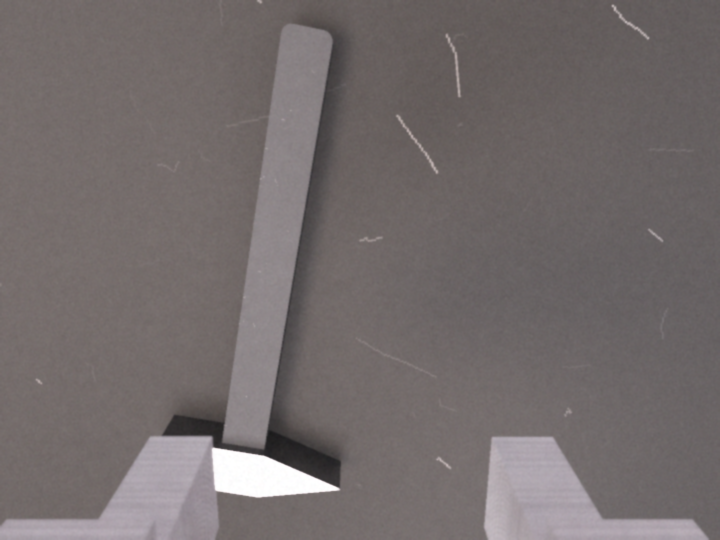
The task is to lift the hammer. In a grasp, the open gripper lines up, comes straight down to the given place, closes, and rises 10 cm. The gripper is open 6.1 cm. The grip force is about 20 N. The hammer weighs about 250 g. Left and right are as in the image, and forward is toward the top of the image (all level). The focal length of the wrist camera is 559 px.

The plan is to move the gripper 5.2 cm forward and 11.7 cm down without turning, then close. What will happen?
A finger hits the hammer on the way in.

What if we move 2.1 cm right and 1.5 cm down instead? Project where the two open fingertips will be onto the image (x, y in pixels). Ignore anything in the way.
(312, 442) and (555, 443)

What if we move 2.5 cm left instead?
(102, 481) and (374, 481)

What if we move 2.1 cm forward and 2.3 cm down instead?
(231, 351) and (472, 352)

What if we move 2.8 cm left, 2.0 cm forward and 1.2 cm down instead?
(103, 376) and (363, 377)
